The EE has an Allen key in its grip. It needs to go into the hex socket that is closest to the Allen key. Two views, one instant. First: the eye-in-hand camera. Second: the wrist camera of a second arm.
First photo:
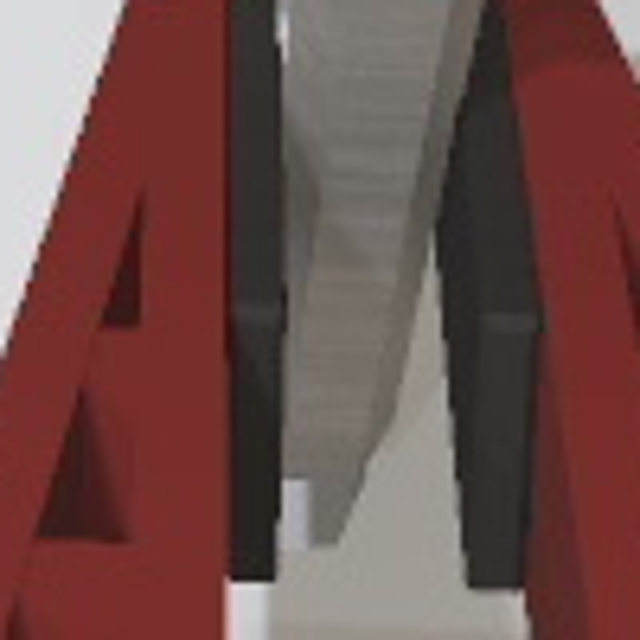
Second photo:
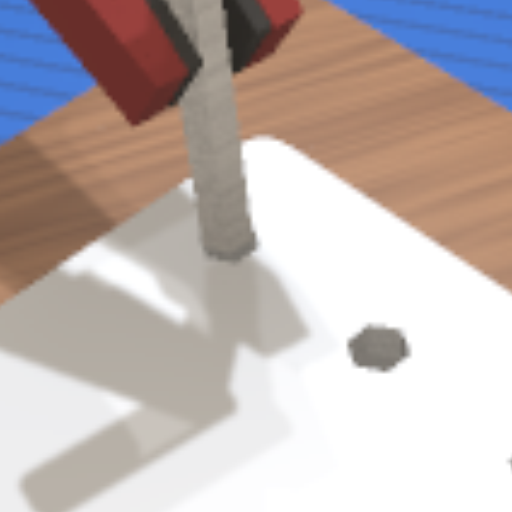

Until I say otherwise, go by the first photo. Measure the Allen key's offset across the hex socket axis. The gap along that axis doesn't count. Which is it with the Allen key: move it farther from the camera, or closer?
Move it closer to the camera, 2.1 mm.
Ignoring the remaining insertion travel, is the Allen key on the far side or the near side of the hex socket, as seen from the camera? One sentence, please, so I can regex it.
It is on the far side.
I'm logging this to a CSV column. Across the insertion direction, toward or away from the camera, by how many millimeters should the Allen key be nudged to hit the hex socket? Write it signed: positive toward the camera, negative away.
2.1
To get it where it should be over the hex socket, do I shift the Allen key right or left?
left
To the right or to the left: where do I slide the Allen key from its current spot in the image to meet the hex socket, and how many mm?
To the left, 1.3 mm
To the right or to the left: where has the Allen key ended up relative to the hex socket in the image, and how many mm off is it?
To the right, 1.3 mm
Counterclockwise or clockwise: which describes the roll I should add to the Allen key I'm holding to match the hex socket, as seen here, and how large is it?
Counterclockwise, 7.0°.
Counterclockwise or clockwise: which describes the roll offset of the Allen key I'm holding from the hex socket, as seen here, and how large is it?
Clockwise, 7.0°.
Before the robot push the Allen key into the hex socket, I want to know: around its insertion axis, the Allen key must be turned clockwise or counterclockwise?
Counterclockwise
